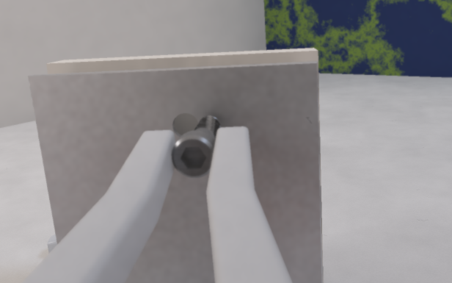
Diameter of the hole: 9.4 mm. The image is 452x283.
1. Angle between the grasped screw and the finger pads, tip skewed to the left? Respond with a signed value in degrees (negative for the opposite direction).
-0.7

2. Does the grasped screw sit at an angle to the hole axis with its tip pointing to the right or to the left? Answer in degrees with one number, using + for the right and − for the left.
0.6

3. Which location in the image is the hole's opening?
(185, 126)

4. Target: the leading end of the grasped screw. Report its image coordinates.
(209, 126)

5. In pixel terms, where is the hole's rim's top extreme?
(185, 113)

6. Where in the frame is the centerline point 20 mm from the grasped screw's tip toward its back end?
(201, 143)

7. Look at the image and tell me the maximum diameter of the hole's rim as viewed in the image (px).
27

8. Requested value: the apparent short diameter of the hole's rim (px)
25

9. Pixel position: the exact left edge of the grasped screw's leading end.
(198, 126)

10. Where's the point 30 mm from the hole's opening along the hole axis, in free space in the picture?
(167, 150)

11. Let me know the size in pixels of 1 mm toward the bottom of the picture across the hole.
2.7

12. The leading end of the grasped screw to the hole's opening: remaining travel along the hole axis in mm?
3 mm

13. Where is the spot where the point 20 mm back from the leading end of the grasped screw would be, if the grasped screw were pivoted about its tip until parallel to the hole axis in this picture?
(201, 141)

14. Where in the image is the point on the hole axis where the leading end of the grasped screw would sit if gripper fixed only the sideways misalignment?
(184, 128)
